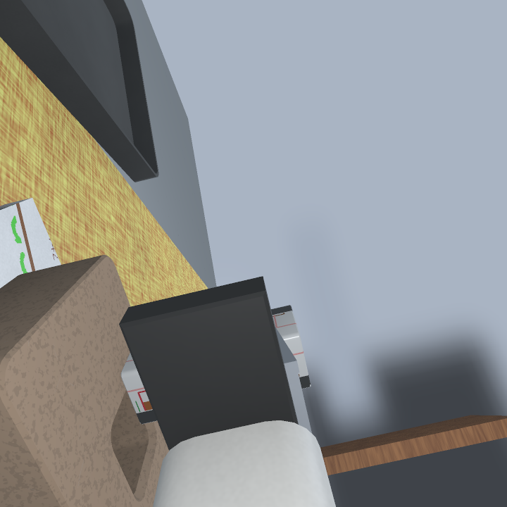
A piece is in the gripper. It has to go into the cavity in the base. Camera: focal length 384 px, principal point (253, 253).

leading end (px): (138, 380)
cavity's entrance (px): (136, 436)
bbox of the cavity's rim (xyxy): [112, 381, 155, 498]
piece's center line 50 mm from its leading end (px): (295, 345)
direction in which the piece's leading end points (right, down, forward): [-0.97, 0.23, 0.03]
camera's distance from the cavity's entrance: 13.0 cm
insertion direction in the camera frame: [-0.97, 0.23, 0.03]
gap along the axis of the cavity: 1.5 mm
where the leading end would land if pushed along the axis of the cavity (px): (133, 381)
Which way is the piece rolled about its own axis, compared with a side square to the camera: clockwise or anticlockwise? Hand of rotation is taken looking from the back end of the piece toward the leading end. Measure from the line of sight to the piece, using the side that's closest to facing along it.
anticlockwise
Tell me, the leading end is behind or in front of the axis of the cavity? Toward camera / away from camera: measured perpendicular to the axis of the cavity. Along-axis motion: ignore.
behind
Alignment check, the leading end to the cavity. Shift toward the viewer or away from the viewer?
toward
